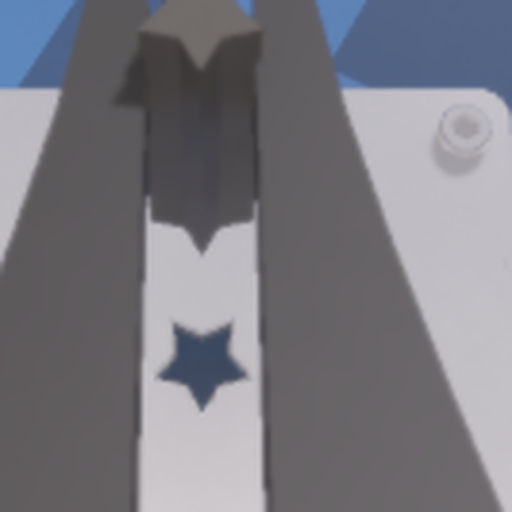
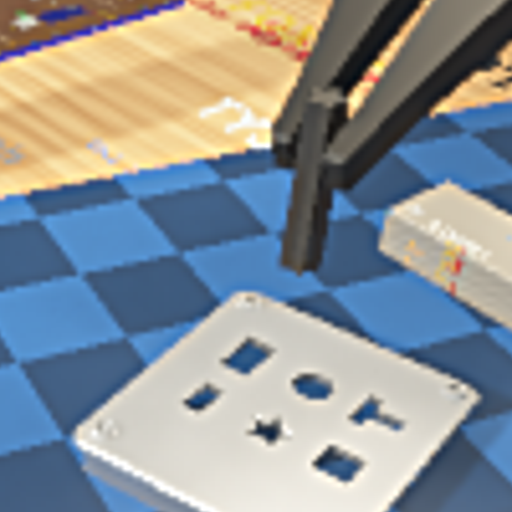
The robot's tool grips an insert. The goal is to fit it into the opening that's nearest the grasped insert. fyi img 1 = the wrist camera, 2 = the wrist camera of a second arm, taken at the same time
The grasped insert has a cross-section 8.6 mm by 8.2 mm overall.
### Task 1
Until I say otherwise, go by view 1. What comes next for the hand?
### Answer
It's lined up and straight, so push it straight in.
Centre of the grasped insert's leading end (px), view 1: (201, 206)
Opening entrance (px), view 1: (202, 361)
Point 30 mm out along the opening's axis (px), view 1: (202, 264)
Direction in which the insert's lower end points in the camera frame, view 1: [-0.01, 0.52, 0.85]
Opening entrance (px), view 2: (269, 429)
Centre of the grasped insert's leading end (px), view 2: (298, 265)
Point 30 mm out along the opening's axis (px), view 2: (288, 322)
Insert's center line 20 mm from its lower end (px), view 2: (313, 179)
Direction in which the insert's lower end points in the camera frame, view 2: [-0.04, 0.75, 0.66]
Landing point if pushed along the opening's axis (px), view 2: (269, 430)
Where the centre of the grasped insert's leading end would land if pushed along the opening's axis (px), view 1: (201, 361)
